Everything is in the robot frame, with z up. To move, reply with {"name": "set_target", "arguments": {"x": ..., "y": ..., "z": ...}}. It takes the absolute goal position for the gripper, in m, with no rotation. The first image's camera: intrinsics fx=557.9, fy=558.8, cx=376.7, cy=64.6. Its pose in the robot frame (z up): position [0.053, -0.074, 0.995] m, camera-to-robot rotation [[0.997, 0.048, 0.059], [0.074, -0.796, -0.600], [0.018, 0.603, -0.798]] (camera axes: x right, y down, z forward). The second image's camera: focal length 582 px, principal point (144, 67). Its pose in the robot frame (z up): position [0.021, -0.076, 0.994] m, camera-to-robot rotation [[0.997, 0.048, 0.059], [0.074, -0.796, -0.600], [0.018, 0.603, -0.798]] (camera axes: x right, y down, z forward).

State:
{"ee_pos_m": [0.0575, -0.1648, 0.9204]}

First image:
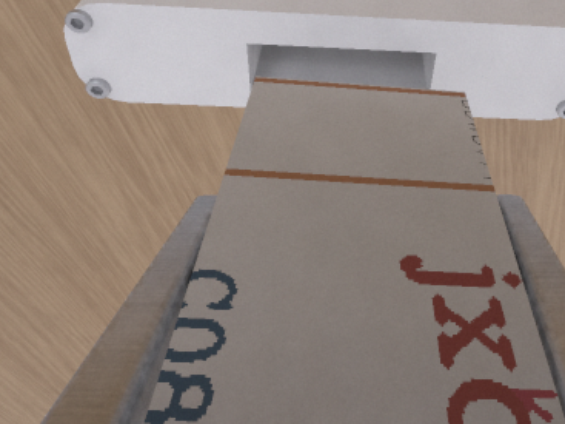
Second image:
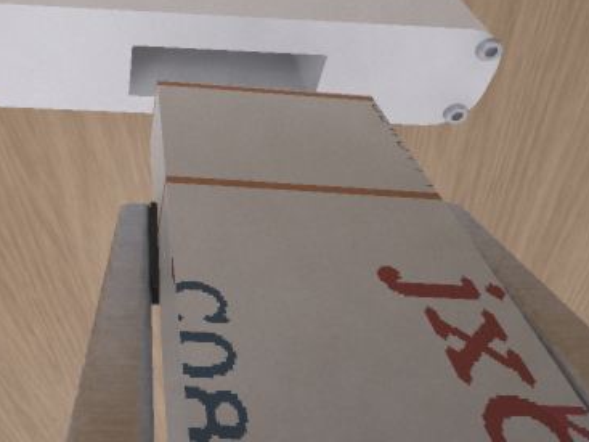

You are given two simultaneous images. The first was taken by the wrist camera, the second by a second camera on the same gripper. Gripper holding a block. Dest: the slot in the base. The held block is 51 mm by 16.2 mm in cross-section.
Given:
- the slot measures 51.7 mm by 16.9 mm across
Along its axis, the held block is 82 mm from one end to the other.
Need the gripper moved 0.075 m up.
{"name": "set_target", "arguments": {"x": 0.0575, "y": -0.1648, "z": 0.9954}}
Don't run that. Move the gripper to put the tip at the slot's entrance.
{"name": "set_target", "arguments": {"x": 0.0526, "y": -0.1680, "z": 0.9012}}
